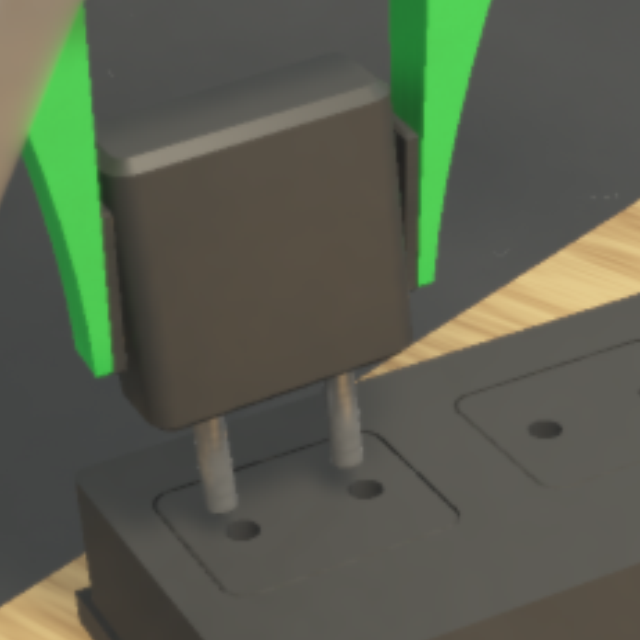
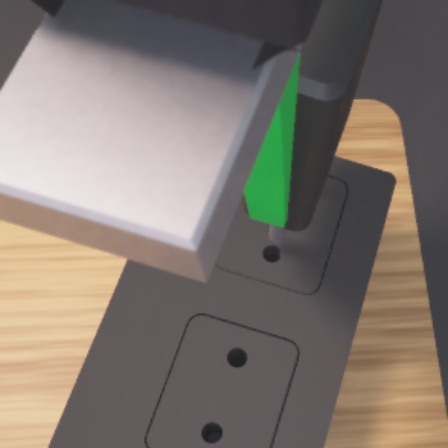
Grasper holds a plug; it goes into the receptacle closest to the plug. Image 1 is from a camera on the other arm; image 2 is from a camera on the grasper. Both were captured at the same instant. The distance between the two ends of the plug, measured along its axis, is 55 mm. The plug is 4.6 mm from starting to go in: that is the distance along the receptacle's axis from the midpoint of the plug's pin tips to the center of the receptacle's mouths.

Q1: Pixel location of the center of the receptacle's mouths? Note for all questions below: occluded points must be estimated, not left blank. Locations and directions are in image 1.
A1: [304, 509]
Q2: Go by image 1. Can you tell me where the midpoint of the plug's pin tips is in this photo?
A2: [285, 484]
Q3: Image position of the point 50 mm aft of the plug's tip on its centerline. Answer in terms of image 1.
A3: [237, 145]
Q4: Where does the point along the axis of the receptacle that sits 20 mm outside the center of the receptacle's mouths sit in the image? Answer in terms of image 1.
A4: [296, 384]
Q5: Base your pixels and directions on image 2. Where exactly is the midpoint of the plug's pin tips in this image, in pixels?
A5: [289, 206]
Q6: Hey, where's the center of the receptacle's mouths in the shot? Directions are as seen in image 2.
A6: [282, 222]
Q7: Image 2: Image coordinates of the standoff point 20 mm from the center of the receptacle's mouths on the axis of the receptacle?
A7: [287, 175]
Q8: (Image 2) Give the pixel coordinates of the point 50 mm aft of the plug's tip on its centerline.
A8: [323, 25]
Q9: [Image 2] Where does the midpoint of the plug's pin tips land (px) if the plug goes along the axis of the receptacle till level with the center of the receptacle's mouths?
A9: [287, 215]
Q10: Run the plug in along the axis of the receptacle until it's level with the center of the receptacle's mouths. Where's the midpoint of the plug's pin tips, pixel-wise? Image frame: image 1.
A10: [287, 512]
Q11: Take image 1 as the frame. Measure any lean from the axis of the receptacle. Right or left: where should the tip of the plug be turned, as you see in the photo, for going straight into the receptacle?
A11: left
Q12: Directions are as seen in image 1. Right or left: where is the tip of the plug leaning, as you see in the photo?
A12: right
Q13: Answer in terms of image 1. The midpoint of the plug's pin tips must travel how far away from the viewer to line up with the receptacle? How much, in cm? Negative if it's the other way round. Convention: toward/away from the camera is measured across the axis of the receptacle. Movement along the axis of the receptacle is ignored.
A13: 0.0
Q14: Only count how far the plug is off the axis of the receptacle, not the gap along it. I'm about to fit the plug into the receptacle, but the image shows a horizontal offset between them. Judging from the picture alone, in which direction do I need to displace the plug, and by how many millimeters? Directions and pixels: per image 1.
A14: Right, 2 mm.
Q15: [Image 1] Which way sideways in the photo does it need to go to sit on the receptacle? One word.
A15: right
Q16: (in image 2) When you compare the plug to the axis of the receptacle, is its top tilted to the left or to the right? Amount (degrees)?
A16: right, 2°
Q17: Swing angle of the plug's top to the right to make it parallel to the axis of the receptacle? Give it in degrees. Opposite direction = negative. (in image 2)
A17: -2
